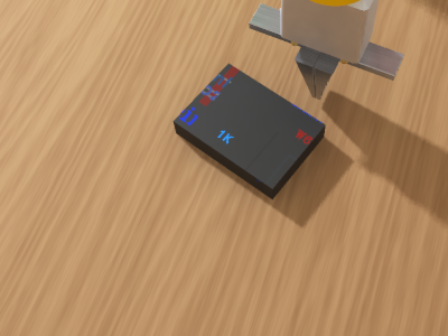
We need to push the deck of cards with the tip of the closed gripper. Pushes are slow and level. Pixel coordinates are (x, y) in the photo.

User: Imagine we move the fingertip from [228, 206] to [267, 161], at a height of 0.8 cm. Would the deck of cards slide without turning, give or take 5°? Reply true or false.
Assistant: false
